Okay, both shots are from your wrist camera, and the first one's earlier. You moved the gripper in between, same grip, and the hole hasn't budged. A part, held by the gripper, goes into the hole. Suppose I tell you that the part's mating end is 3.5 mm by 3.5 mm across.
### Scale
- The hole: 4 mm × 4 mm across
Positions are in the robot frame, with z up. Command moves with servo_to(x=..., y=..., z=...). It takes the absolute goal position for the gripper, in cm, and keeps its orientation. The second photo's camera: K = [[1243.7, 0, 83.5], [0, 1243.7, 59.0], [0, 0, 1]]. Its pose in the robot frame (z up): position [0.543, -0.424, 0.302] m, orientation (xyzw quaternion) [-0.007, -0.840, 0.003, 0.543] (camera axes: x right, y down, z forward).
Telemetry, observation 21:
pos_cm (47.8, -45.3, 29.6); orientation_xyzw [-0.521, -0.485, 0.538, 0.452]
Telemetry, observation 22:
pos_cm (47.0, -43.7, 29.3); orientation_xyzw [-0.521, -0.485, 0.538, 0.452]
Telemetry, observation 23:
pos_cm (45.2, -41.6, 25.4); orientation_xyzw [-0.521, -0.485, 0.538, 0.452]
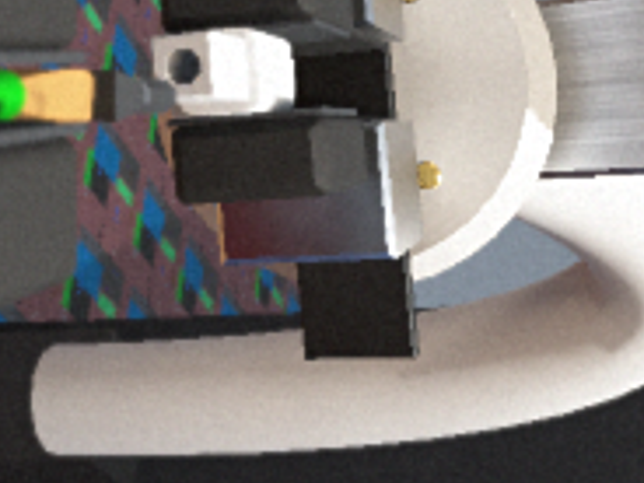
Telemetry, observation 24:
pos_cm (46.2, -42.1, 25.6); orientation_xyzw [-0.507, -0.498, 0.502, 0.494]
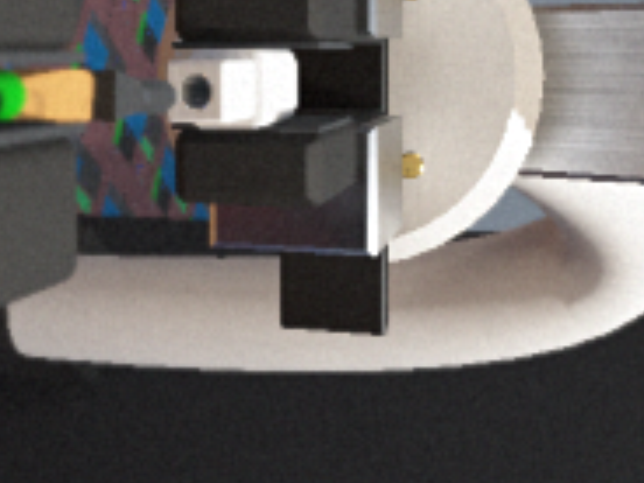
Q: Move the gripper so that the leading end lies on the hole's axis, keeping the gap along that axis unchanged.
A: servo_to(x=46.2, y=-42.1, z=25.5)
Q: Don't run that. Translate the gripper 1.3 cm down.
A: servo_to(x=46.2, y=-42.1, z=24.3)
